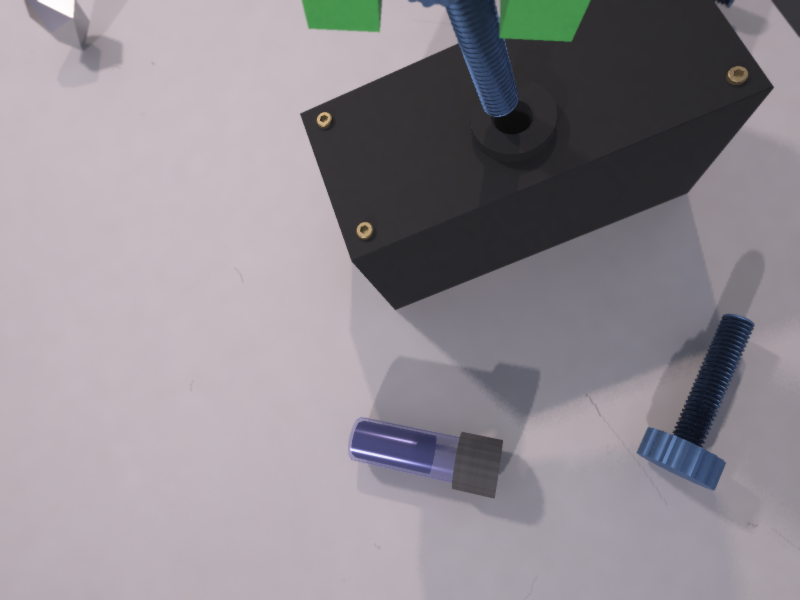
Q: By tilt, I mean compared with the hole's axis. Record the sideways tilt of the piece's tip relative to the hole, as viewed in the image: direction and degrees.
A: Right, 11°
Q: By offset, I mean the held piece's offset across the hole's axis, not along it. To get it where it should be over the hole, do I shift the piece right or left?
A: right
